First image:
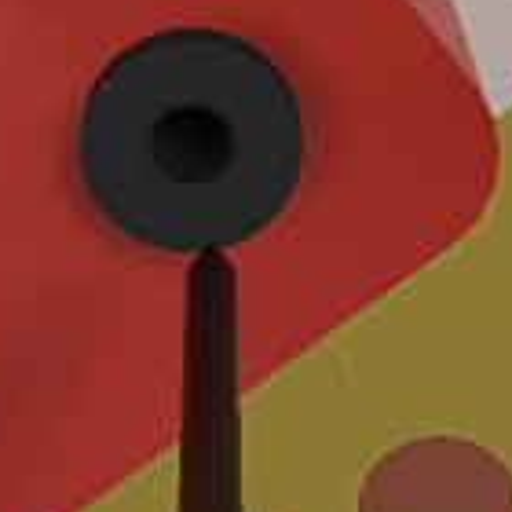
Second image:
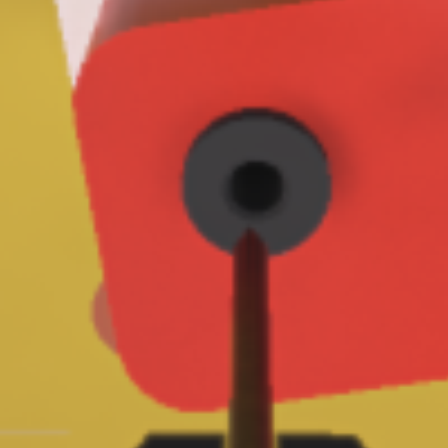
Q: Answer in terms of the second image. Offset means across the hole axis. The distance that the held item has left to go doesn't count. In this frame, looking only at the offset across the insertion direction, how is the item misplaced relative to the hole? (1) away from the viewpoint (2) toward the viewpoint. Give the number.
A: 2
